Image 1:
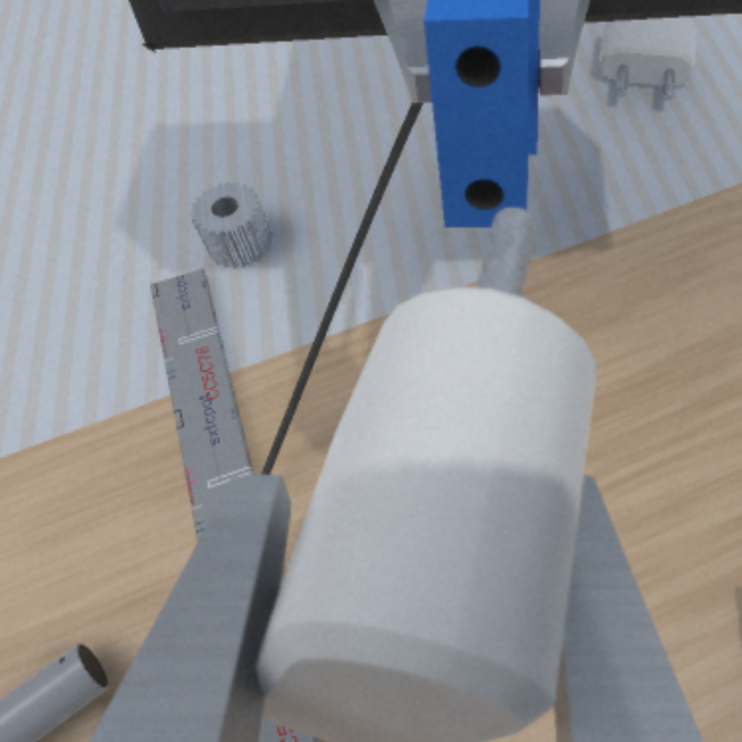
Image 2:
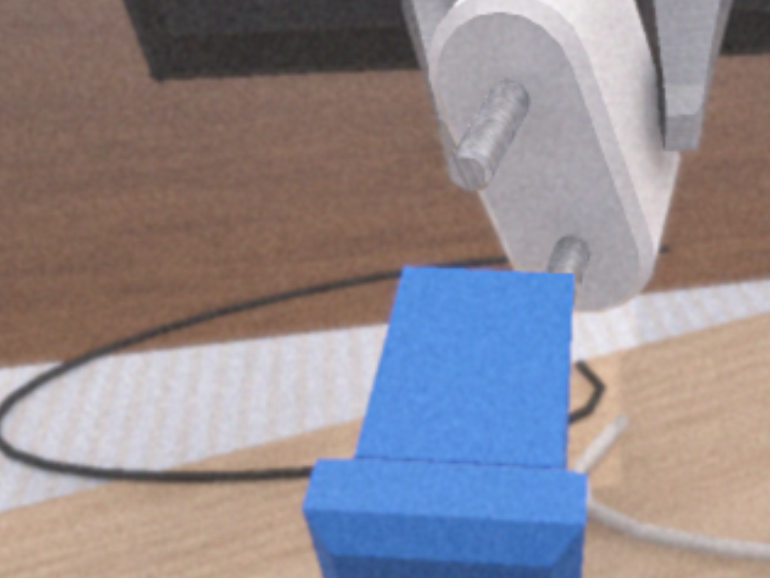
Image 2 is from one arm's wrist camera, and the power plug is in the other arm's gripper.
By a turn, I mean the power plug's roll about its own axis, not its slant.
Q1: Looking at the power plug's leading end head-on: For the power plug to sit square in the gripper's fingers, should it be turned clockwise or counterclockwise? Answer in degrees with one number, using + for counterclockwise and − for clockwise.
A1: -19
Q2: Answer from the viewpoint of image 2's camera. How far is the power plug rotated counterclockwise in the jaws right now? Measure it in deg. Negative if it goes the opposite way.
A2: 19
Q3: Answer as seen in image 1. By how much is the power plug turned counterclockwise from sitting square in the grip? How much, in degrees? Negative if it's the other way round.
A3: -19
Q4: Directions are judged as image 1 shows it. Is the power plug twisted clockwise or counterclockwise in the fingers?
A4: Clockwise
